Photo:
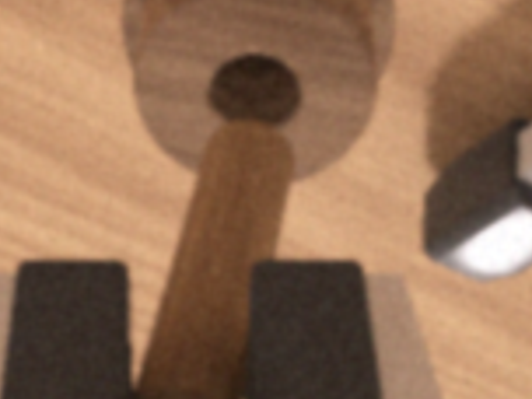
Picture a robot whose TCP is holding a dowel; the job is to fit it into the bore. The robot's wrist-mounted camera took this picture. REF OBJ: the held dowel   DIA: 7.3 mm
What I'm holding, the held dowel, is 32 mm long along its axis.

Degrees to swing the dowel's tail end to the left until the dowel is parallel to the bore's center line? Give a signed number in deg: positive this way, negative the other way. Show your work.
Tip at (251, 152)
20 mm back along its center line: (209, 313)
If it were straight, that would be at (242, 316)
The difference has a component of 33.1 px to the left
At about 14.13 px/mm, that's 33.1 / 14.13 = 2.3 mm
Its tail end leans asin(2.3 / 20) = 7° that way, so its tip points to the right
Answer: -7
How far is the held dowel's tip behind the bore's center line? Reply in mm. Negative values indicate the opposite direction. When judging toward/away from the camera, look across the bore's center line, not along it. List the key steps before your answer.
Tip at (251, 152), bore at (254, 94)
Gap along the axis ≈ 8.6 mm
Pushed straight in, it lands at (254, 94)
Its miss has a component of 0.2 px away from the viewer
Scale that way ≈ 9.87 px/mm
Offset = 0.2 / 9.87 = 0.0 mm
Answer: 0.0
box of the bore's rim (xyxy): [208, 54, 300, 131]
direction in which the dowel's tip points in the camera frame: [0.18, -0.63, 0.76]
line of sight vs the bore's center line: 33°
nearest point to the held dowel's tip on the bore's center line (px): (251, 152)
